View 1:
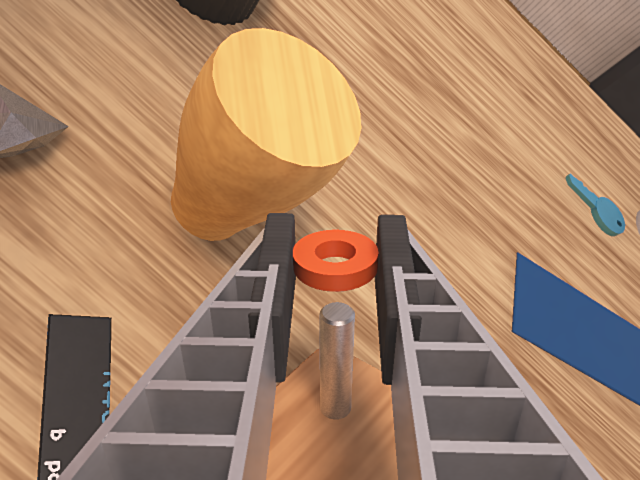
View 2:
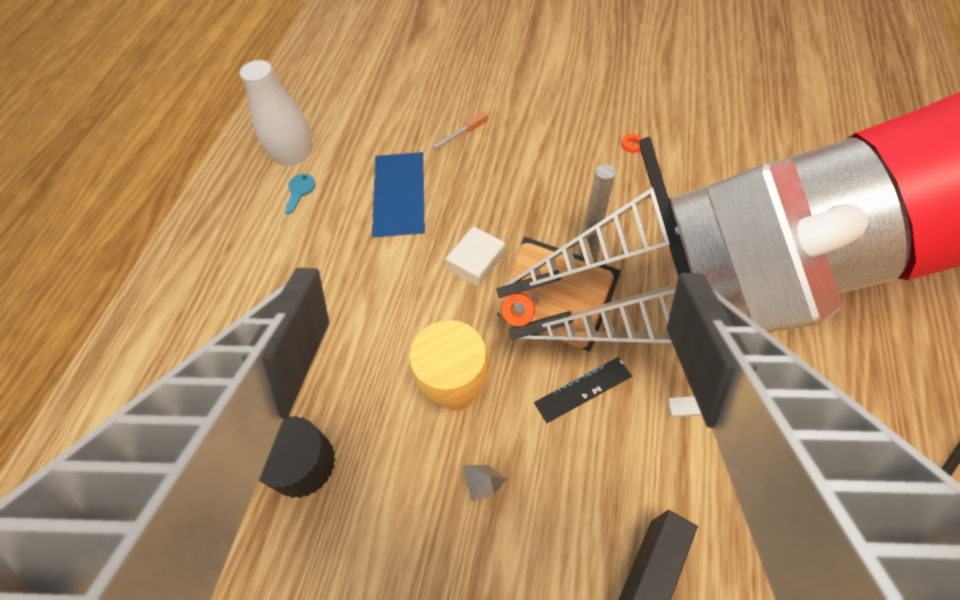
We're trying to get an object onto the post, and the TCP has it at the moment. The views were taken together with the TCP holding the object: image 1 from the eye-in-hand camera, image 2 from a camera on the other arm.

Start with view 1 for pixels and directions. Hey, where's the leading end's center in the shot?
[335, 267]

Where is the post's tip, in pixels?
[337, 311]

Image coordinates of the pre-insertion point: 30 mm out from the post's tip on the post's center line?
[339, 205]

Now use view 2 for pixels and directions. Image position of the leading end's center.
[519, 308]

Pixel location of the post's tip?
[520, 306]

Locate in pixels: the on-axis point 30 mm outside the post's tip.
[508, 312]

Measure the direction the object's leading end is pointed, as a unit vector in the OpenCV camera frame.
[0.34, -0.13, 0.93]

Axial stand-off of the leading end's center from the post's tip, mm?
16 mm

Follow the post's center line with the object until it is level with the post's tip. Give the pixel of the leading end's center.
[525, 305]

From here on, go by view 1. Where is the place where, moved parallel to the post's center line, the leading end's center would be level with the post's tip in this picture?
[334, 320]

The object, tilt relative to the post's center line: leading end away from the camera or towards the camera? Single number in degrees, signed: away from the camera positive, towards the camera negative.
-3

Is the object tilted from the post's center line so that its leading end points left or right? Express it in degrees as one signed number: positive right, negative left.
1

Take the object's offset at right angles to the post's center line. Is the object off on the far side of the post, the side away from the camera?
No
